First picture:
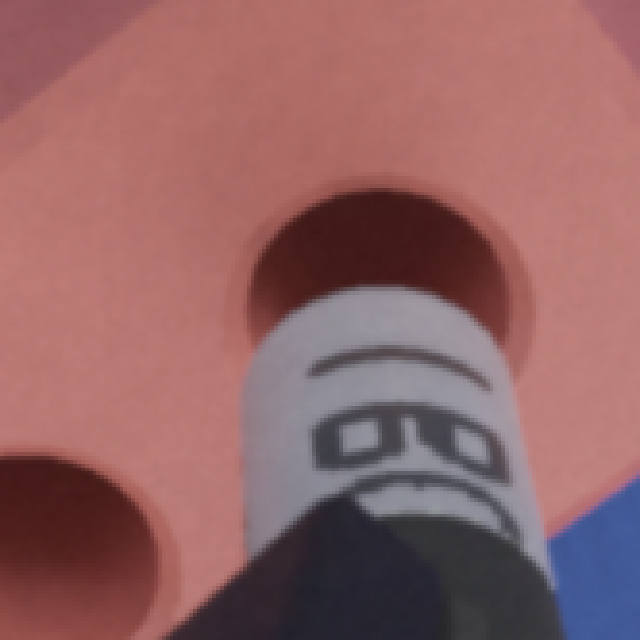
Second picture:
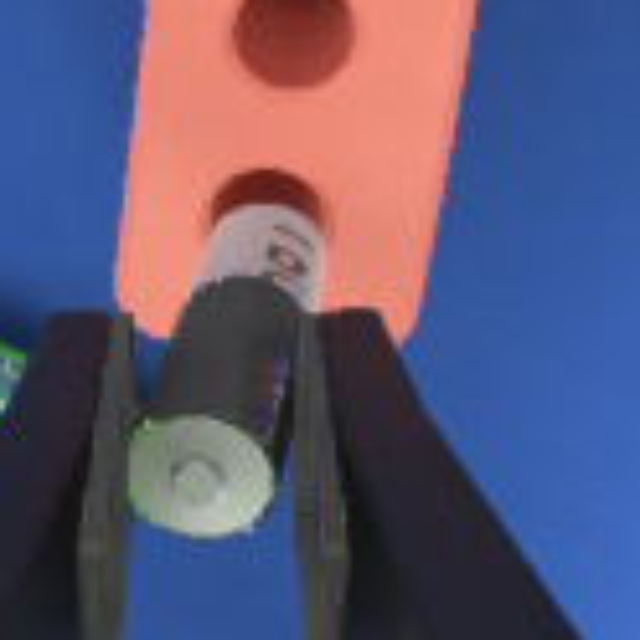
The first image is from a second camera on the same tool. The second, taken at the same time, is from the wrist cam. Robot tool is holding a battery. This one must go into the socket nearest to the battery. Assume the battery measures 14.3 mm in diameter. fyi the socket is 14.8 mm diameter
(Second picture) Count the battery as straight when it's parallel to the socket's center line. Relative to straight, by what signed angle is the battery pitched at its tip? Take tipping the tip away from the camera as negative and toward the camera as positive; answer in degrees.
-3°
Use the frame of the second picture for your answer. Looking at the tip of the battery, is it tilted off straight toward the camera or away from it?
Away
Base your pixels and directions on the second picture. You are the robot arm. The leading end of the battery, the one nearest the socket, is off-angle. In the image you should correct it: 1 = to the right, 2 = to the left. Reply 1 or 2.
2
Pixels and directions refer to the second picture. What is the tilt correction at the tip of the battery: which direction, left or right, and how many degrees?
Left, 5°
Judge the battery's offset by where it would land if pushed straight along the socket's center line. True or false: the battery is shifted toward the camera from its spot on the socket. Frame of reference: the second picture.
True
